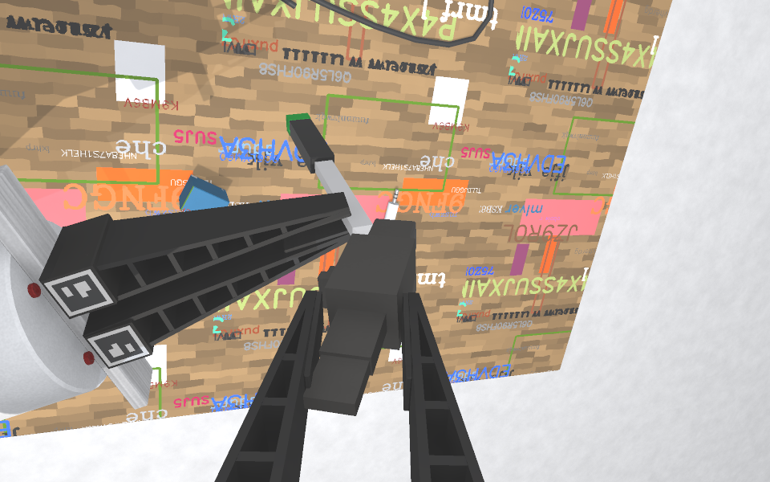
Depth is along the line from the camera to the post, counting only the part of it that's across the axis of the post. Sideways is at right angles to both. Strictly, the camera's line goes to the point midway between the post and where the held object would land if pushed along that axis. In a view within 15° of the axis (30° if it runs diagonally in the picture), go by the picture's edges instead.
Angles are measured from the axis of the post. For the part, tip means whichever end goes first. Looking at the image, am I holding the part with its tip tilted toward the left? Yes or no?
No
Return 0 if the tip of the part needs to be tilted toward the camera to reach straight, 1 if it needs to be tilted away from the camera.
0
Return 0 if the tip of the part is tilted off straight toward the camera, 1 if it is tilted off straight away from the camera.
1
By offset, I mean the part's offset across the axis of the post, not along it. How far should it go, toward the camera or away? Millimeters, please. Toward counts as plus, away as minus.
-9.4 mm
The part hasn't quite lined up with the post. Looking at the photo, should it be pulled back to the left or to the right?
It should be pulled back to the left.
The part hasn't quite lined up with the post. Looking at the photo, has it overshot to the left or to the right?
It has overshot to the right.
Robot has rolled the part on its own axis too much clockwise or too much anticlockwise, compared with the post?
anticlockwise
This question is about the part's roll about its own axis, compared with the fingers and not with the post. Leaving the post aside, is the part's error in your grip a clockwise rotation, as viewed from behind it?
No
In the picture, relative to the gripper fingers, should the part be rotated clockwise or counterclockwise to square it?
It should be rotated clockwise.
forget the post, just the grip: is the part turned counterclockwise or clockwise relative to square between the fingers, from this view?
counterclockwise
